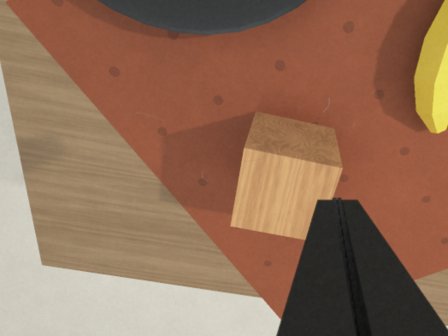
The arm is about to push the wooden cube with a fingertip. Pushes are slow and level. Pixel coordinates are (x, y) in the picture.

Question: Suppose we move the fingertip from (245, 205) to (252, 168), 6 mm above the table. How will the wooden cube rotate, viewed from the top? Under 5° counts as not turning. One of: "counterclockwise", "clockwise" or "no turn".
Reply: clockwise
